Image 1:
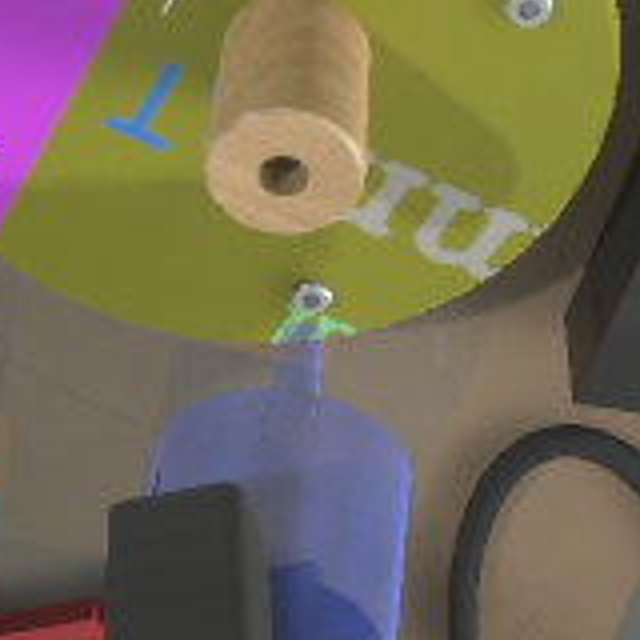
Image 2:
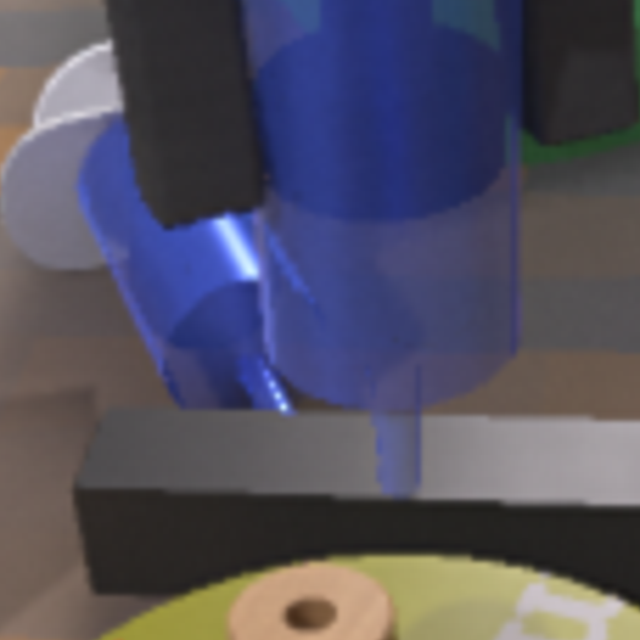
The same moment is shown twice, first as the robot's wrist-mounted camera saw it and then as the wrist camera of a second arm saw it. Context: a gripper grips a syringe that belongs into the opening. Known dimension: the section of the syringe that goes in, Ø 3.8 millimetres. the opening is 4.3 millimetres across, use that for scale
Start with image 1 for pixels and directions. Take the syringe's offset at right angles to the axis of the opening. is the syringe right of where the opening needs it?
yes
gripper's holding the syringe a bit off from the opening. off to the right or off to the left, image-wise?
to the right
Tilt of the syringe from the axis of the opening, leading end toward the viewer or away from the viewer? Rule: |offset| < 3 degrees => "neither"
neither
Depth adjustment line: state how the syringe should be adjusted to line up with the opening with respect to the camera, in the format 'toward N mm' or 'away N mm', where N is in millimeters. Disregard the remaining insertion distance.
toward 7.8 mm
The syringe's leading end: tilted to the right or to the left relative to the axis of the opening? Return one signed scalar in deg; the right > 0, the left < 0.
2
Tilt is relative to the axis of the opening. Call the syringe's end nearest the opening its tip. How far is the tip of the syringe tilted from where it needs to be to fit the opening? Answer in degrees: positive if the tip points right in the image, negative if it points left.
+2°
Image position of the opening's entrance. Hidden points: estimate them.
[283, 176]
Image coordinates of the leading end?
[302, 334]
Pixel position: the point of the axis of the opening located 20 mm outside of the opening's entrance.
[263, 350]
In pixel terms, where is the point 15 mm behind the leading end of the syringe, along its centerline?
[281, 478]
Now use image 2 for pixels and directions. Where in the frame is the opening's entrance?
[310, 614]
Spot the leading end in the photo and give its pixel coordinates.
[400, 484]
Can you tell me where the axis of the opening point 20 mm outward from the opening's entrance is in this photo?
[287, 407]
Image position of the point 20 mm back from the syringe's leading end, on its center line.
[389, 267]
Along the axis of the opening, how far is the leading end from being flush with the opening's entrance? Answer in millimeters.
10.3 mm
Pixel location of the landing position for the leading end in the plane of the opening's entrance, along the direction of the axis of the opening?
[408, 587]
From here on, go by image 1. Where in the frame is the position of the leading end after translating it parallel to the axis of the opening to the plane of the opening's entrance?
[310, 248]
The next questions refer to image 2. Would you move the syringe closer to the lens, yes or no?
Yes
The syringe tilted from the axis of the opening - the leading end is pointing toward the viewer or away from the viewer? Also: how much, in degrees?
2 degrees away
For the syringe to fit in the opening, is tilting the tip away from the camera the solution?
No
